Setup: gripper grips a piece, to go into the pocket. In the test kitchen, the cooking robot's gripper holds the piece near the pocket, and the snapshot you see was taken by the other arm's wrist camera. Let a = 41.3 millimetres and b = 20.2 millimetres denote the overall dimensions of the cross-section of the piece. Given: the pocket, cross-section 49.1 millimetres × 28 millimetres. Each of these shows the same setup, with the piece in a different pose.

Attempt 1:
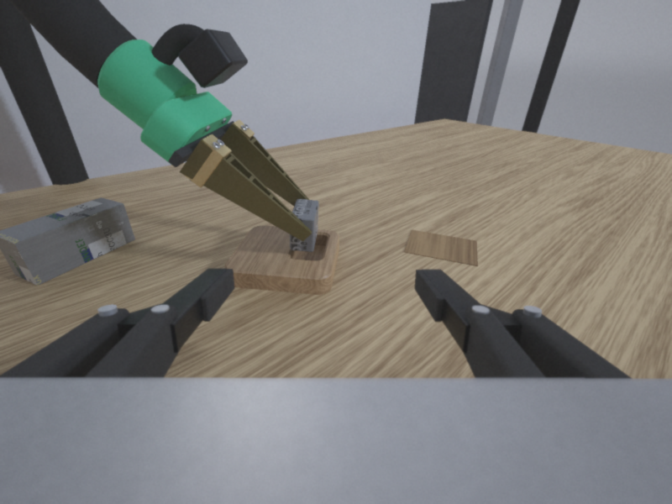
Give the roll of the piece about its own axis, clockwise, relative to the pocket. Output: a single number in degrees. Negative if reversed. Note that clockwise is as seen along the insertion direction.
-3.4
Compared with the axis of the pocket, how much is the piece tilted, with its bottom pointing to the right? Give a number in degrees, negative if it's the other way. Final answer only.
-1.9
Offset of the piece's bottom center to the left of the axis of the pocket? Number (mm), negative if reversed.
5
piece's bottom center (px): (304, 239)
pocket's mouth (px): (310, 244)
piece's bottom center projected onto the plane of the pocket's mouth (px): (304, 244)
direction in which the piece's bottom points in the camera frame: [-0.06, 0.85, 0.52]

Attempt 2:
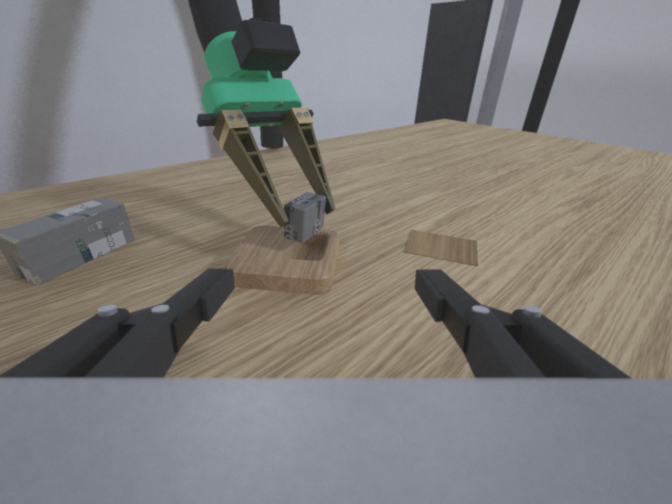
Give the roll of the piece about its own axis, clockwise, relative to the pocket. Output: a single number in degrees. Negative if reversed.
17.6
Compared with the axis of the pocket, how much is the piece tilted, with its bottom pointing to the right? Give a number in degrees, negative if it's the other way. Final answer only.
-3.9
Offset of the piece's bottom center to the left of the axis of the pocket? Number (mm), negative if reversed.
5
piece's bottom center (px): (304, 232)
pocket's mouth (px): (310, 244)
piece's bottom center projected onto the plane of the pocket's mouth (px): (304, 242)
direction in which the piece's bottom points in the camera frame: [-0.09, 0.87, 0.48]

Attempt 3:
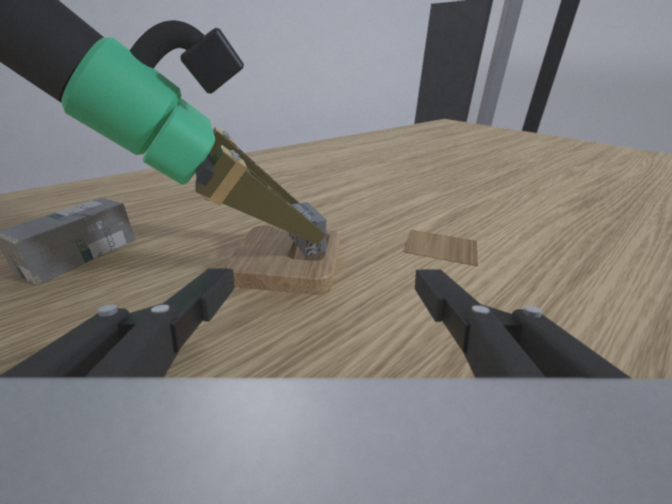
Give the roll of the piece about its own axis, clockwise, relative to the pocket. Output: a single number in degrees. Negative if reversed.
-32.4
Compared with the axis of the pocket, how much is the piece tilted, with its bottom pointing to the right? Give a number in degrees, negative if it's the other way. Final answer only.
0.0
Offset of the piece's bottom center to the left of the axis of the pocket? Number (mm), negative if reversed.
3
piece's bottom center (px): (306, 243)
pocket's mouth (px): (310, 244)
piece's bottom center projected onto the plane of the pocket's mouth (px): (307, 247)
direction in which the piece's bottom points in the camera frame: [-0.02, 0.86, 0.51]

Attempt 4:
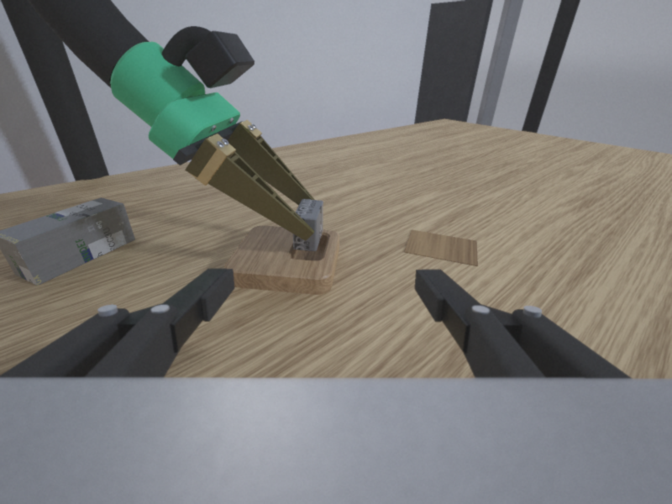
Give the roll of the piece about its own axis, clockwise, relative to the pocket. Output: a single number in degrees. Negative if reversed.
0.0
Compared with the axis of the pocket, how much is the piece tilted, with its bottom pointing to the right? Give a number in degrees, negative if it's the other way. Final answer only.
-0.3
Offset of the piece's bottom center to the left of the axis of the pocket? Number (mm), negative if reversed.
1
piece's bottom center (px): (308, 239)
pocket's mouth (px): (310, 244)
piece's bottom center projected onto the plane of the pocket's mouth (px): (308, 243)
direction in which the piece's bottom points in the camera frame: [-0.03, 0.86, 0.52]

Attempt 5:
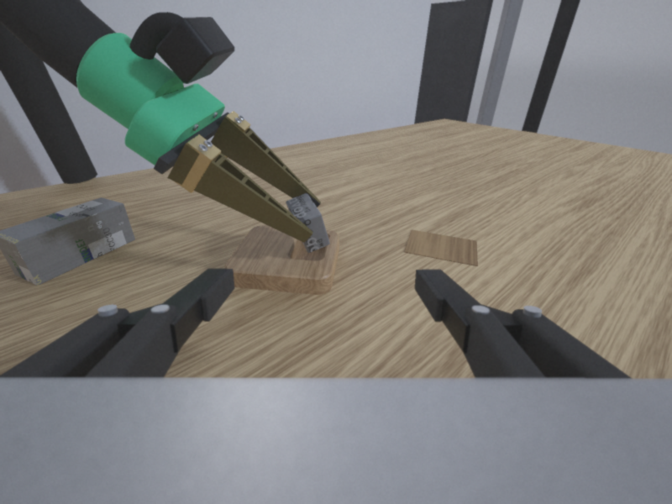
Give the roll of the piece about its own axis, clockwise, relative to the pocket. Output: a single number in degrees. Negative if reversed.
-26.2
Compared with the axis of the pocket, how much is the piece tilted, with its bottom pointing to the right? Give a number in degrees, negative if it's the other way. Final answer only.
14.5
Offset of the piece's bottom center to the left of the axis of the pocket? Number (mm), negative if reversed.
-2
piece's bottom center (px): (312, 236)
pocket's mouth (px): (310, 244)
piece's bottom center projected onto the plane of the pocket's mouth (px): (312, 249)
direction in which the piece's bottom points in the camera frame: [0.22, 0.75, 0.63]

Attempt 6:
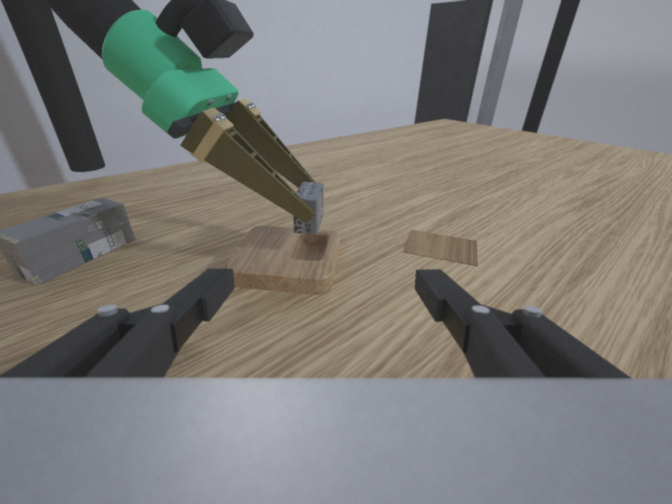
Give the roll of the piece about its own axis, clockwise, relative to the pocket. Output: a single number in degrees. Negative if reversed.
0.0
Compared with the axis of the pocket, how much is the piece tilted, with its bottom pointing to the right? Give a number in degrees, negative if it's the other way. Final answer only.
0.0
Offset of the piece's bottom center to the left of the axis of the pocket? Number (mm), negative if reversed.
0
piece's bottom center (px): (309, 223)
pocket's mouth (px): (310, 244)
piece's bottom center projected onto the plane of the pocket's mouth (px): (310, 244)
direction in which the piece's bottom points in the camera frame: [-0.02, 0.86, 0.51]

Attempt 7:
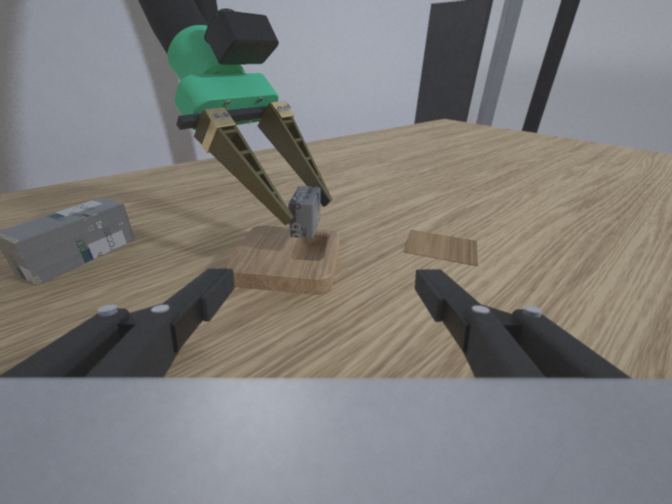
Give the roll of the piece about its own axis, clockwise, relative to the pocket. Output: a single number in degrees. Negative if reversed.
0.0
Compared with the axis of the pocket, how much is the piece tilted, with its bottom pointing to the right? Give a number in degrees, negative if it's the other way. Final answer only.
0.1
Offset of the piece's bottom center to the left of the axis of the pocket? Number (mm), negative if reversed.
3
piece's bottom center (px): (305, 227)
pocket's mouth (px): (310, 244)
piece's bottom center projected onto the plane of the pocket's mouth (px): (306, 244)
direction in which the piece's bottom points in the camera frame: [-0.02, 0.86, 0.51]

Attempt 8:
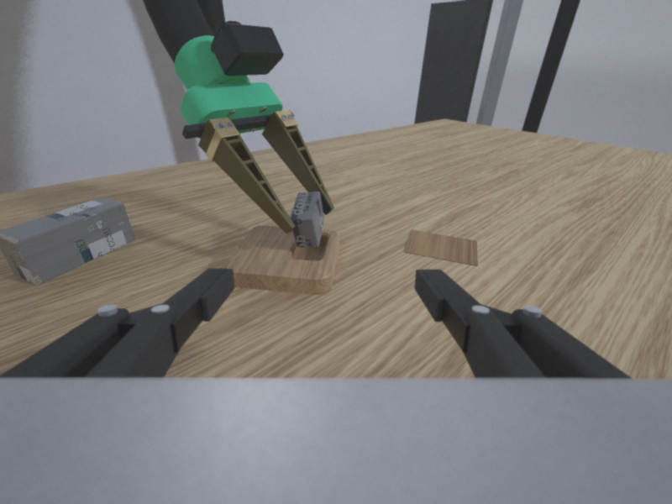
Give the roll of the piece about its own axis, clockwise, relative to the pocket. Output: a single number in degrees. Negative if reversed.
0.1
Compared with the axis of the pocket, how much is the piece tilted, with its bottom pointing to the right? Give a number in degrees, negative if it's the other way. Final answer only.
9.3
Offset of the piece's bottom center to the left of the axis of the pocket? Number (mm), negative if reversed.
-1
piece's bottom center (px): (311, 232)
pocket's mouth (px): (310, 244)
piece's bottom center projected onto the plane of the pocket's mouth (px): (311, 242)
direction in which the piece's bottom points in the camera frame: [0.12, 0.74, 0.67]
